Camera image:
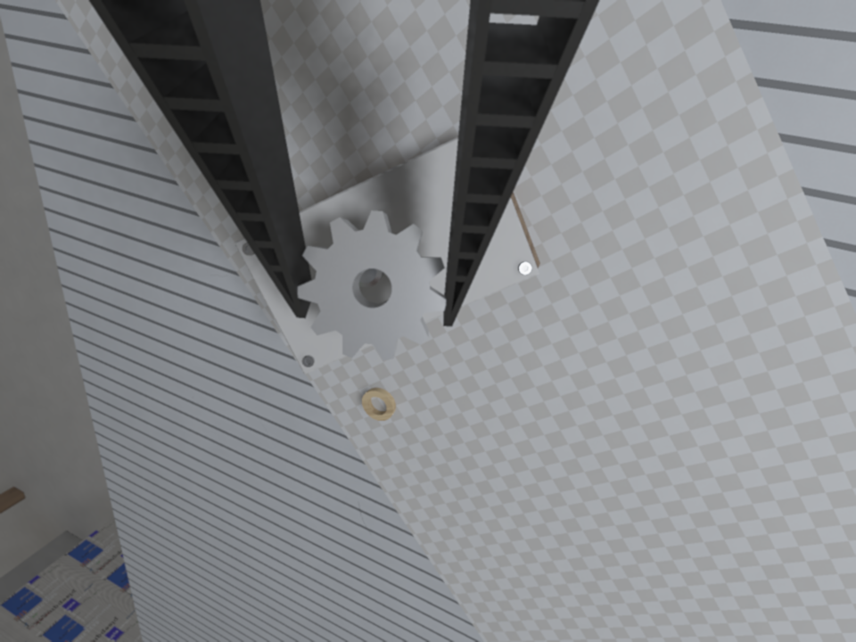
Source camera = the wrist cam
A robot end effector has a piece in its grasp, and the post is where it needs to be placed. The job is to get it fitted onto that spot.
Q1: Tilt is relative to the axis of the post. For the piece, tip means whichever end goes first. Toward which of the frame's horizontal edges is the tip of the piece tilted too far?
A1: Toward the bottom edge
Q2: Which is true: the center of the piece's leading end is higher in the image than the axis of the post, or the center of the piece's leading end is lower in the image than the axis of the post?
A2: lower
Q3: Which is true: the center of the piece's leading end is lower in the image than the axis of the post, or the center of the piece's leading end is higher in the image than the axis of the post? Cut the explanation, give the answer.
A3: lower
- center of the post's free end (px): [365, 271]
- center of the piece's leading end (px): [377, 284]
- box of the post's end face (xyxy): [353, 259, 376, 283]
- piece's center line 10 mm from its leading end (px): [373, 287]
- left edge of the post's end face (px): [353, 271]
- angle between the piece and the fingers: 52°
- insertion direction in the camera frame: [0.01, -0.23, 0.97]
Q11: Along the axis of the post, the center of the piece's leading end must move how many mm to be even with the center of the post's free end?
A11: Hard to tell when looking along the axis: roughly 4 to 22 mm. A side view would settle it.
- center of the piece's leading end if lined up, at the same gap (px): [360, 275]
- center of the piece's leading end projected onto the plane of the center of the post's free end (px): [380, 280]
